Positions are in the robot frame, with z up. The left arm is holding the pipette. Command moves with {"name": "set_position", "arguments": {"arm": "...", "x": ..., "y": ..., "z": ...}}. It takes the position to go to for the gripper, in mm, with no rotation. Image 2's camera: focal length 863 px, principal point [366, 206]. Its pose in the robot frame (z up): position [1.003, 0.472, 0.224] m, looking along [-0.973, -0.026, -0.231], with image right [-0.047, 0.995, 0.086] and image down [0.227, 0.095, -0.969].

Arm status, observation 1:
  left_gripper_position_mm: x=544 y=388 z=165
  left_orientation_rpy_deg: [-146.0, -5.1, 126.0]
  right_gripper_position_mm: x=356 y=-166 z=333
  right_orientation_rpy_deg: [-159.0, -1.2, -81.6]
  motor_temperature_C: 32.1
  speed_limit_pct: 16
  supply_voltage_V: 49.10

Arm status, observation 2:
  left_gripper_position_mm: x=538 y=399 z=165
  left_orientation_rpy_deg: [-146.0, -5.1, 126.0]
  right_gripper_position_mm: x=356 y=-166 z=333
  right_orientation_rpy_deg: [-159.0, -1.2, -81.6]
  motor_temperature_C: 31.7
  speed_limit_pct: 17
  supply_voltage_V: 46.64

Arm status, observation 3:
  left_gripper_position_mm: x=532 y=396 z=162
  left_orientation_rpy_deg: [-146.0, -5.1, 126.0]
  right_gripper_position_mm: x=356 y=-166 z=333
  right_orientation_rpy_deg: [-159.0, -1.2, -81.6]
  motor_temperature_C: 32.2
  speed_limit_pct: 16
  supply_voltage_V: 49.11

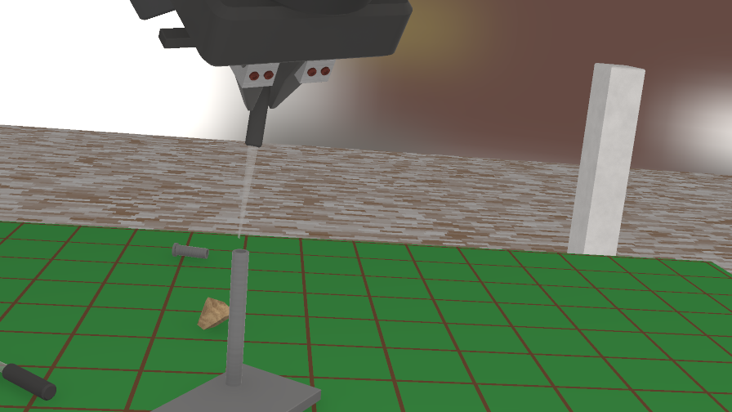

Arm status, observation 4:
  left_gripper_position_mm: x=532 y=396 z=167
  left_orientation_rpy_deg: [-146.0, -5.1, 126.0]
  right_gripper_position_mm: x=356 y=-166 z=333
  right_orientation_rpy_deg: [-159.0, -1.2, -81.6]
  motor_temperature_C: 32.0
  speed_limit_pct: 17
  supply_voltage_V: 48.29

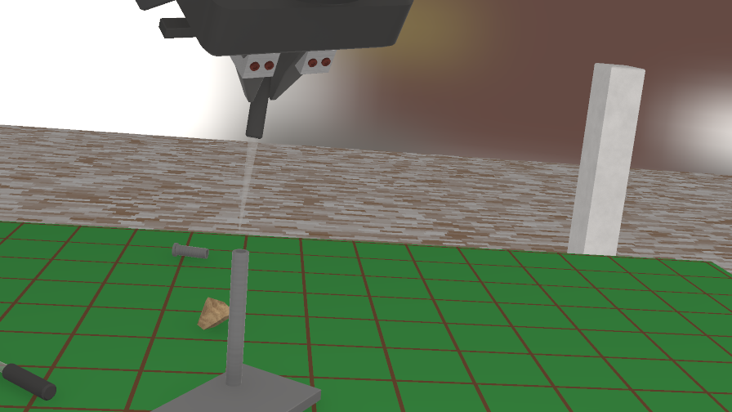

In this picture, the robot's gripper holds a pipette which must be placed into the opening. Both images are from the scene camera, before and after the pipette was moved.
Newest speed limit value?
17%

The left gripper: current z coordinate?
167 mm
